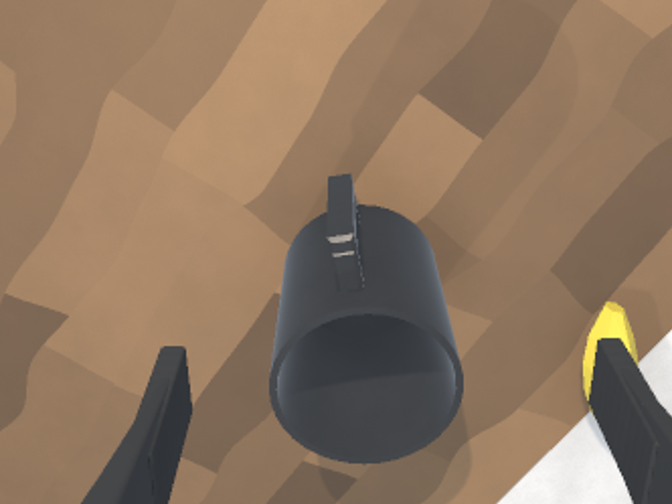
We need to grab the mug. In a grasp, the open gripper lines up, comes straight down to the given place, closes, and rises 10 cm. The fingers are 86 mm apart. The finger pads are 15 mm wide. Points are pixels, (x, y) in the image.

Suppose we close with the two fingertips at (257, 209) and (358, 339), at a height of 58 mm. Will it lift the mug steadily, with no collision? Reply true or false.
true
